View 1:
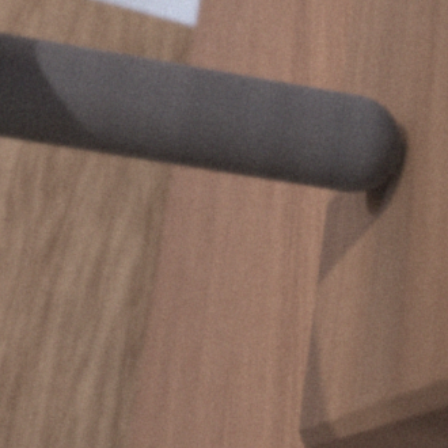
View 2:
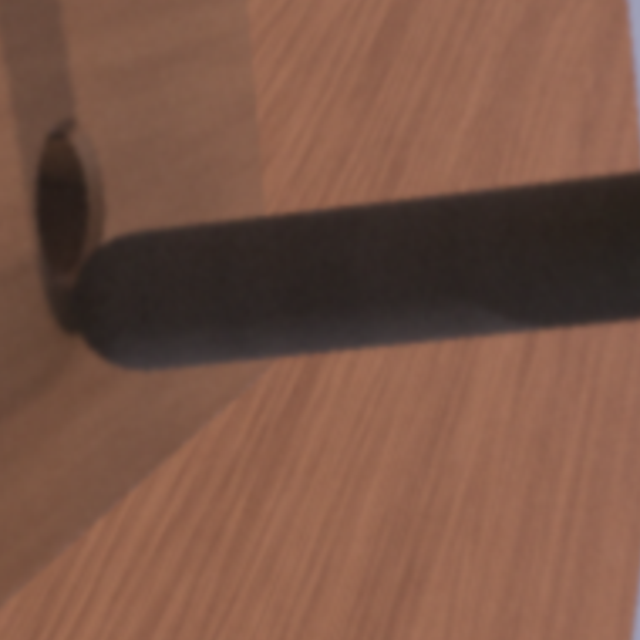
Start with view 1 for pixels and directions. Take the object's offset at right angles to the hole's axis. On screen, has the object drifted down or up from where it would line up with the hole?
Up

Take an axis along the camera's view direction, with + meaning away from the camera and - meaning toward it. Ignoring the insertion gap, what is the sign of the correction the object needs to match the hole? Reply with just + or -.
+

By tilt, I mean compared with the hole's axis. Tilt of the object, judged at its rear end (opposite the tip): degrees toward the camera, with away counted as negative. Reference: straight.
-3°

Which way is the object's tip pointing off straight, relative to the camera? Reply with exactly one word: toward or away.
toward

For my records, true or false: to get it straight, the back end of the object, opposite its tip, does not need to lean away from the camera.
True

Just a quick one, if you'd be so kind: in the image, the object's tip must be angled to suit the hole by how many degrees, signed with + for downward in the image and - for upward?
+5°
